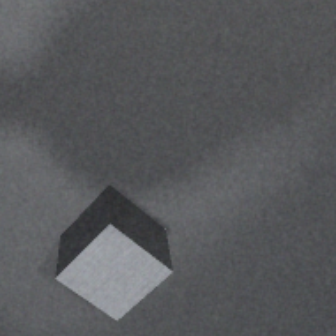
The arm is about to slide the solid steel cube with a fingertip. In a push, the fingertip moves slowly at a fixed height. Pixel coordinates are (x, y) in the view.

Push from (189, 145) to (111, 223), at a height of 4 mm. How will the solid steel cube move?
It slides, and turns counterclockwise by about 40° (seen from above).
